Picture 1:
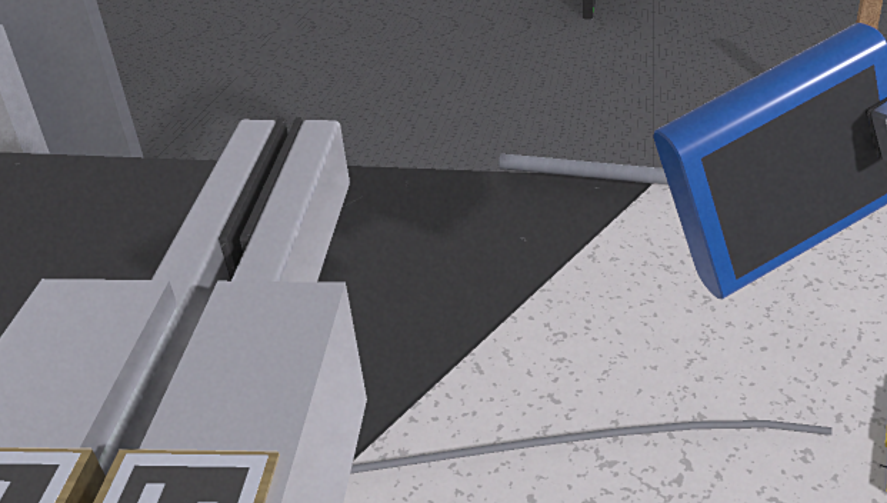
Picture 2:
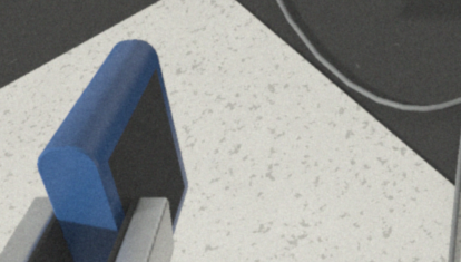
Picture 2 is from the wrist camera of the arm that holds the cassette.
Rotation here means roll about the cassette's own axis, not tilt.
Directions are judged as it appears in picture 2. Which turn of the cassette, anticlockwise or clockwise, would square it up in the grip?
Clockwise

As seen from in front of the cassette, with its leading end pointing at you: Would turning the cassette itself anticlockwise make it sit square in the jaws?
Yes

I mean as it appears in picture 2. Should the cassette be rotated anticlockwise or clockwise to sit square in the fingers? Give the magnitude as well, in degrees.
Clockwise, 6°

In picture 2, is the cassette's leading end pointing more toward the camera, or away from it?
Away

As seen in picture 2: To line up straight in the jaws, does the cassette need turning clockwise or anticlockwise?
Clockwise
